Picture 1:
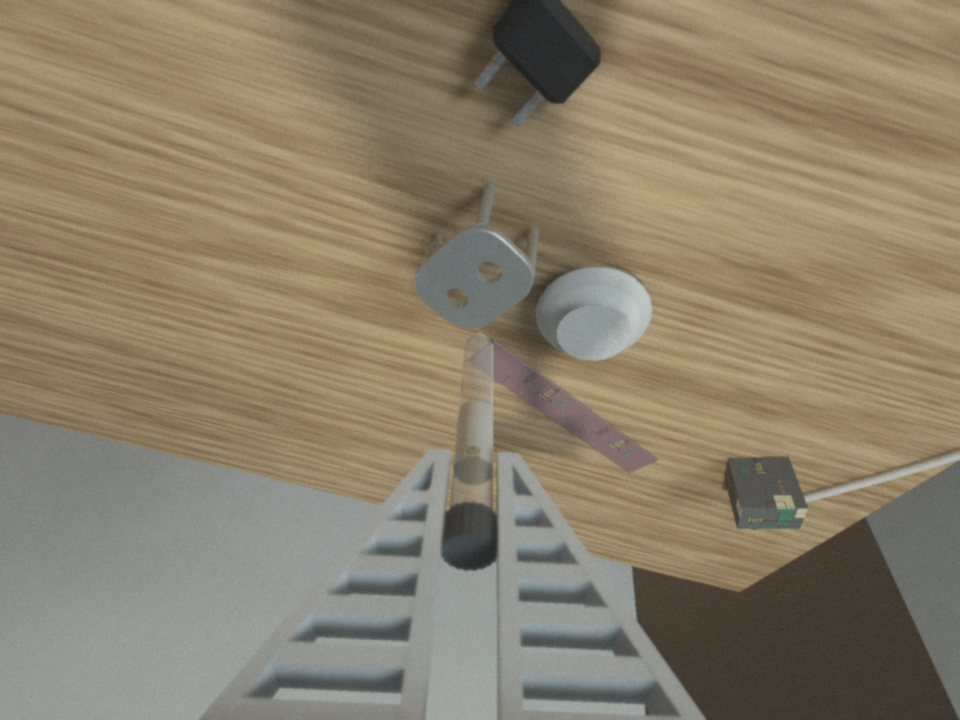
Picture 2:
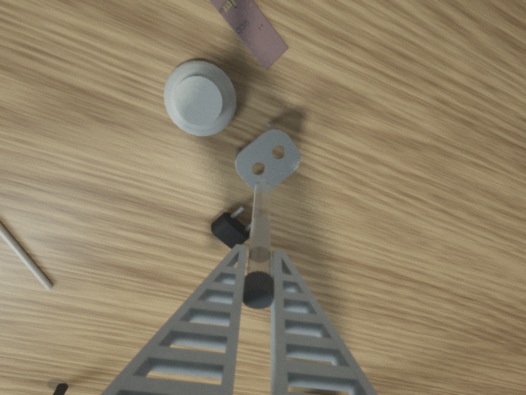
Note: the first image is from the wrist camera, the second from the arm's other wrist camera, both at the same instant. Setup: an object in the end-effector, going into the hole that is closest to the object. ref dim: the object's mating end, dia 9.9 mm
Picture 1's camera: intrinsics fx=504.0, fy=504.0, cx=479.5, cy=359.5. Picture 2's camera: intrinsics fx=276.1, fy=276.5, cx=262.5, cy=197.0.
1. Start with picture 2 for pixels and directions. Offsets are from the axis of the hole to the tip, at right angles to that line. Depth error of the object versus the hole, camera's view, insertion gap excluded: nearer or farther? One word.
nearer
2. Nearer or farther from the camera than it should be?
nearer
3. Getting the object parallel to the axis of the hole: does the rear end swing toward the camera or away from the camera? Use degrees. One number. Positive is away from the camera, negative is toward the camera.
-7.7
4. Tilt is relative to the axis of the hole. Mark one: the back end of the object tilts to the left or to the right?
left
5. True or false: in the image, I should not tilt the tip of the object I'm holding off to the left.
False
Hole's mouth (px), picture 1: [489, 272]
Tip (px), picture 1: [479, 335]
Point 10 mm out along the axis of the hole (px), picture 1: [486, 287]
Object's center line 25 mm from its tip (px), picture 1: [477, 374]
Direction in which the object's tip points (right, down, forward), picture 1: [0.02, -0.55, 0.84]
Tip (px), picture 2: [263, 180]
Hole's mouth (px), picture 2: [258, 168]
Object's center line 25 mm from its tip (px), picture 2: [262, 201]
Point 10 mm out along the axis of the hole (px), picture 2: [259, 172]
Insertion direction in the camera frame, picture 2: [-0.10, -0.39, 0.91]
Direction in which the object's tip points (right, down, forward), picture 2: [0.02, -0.55, 0.84]
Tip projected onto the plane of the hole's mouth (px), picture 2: [258, 165]
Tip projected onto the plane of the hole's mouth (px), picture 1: [490, 278]
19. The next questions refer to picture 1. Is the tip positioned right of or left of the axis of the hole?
Right
